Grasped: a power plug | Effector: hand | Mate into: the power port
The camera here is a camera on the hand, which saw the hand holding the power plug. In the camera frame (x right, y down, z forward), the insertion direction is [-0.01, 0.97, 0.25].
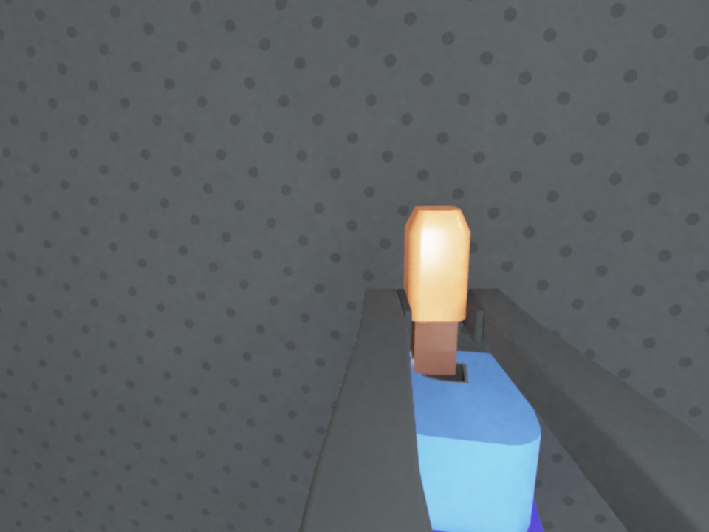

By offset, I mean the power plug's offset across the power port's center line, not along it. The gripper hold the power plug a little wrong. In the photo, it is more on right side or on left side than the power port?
Left side
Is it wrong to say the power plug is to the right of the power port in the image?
Yes
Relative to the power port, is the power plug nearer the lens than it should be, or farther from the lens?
Nearer
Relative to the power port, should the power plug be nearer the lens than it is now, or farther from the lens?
Farther
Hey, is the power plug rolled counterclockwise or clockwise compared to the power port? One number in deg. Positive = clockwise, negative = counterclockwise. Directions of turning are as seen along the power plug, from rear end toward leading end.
-10.2
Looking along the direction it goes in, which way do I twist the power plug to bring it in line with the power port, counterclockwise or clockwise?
Twist it 10.2° clockwise.
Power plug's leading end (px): (431, 366)
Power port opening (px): (444, 371)
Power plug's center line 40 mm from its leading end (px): (435, 241)
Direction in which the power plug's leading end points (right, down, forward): [0.01, 0.97, 0.24]
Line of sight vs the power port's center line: 63.8°
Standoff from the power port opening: 5.4 mm
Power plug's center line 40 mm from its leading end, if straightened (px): (438, 241)
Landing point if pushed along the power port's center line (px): (430, 382)
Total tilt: 1.1°
